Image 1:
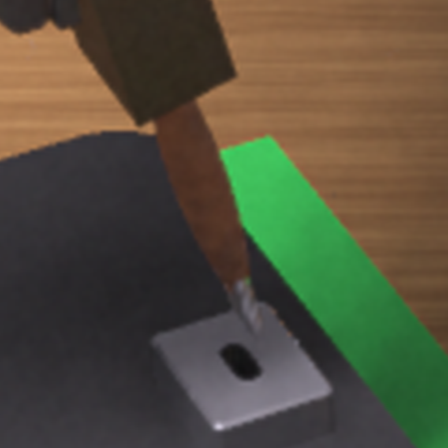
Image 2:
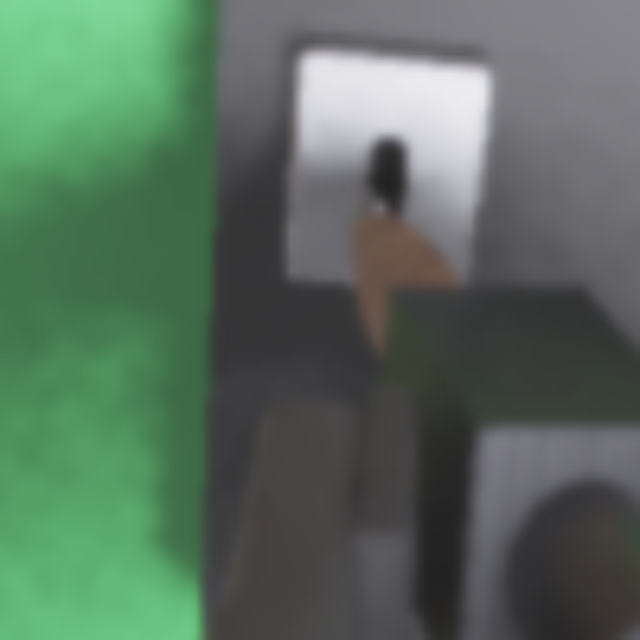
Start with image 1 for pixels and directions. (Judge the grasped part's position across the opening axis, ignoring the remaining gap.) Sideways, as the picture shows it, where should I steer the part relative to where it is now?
Further left

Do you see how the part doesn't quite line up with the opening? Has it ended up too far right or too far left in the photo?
It's ended up too far right.

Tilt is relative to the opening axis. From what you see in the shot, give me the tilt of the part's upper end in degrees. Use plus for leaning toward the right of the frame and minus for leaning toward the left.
-11°

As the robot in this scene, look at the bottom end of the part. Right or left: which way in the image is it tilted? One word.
right

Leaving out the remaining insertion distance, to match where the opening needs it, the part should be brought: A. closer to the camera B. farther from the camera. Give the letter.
A

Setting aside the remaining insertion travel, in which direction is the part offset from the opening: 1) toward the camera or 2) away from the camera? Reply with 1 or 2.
2

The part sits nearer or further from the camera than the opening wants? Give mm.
Further, 3 mm.

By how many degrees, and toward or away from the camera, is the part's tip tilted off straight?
8 degrees, away from the camera.

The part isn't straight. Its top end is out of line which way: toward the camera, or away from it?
toward
